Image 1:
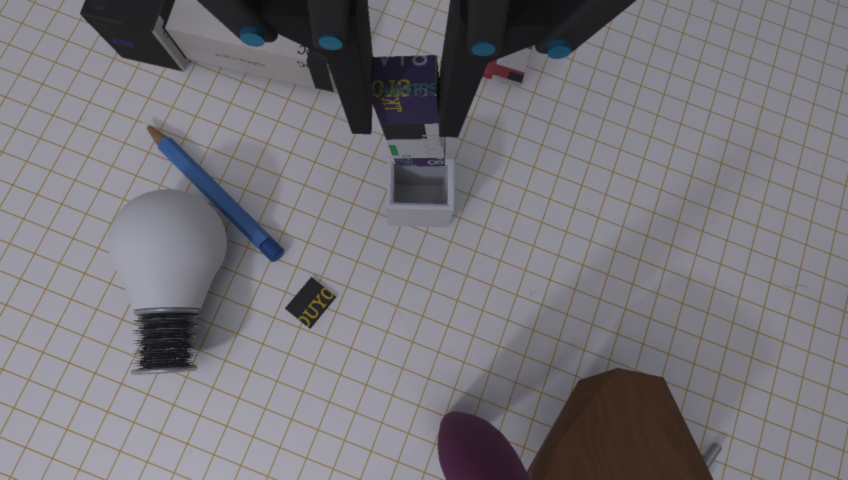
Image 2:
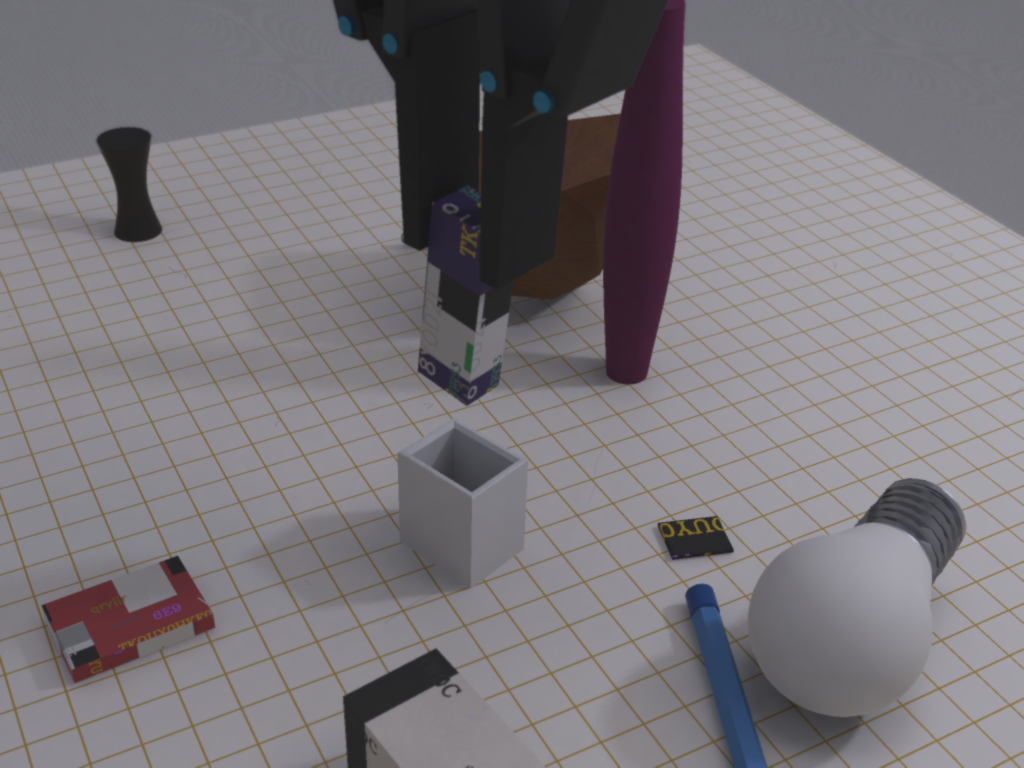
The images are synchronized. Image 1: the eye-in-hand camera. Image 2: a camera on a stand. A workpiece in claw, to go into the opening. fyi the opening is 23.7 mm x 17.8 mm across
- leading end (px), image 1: [421, 151]
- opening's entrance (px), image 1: [420, 182]
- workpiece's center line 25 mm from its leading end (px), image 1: [414, 122]
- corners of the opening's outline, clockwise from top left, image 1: [394, 162], [448, 164], [447, 203], [392, 201]
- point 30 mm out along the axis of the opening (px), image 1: [424, 158]
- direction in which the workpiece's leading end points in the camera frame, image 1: [0.08, 0.22, 0.97]
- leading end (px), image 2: [457, 379]
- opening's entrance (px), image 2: [462, 455]
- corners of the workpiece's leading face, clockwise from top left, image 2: [417, 372], [449, 352], [498, 386], [466, 407]
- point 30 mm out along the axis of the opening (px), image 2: [463, 369]
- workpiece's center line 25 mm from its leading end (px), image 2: [466, 307]
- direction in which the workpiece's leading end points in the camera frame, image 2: [-0.11, 0.74, 0.66]
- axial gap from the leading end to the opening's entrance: 28.9 mm
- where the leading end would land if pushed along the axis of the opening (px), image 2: [457, 462]
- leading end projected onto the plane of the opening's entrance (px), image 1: [418, 175]

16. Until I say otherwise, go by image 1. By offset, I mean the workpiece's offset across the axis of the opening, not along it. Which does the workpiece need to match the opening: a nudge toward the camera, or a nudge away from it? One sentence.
It needs a nudge toward the camera.

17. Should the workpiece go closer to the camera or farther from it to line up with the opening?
Closer

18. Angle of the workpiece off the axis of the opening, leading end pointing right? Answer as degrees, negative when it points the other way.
7

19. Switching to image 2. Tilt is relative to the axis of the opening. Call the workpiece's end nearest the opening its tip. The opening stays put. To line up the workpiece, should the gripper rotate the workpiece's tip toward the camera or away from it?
Rotate the tip 6° toward the camera.
